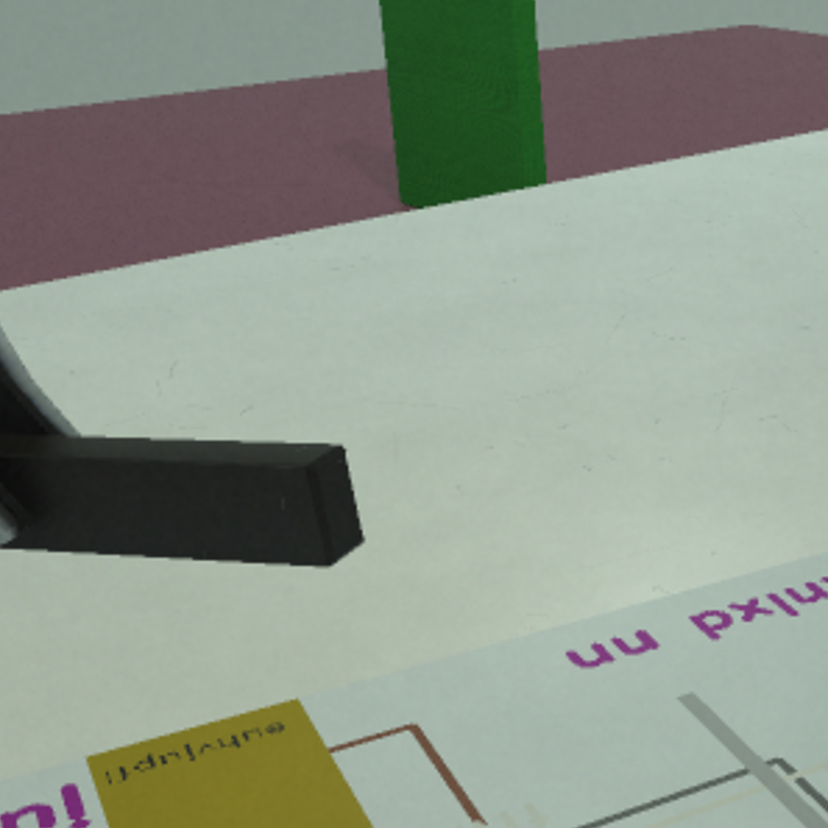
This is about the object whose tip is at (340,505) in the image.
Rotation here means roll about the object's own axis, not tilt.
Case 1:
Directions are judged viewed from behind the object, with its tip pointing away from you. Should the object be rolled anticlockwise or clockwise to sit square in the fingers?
clockwise
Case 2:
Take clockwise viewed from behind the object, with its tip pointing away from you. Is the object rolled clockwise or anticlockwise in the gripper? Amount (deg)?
anticlockwise, 14.0 deg
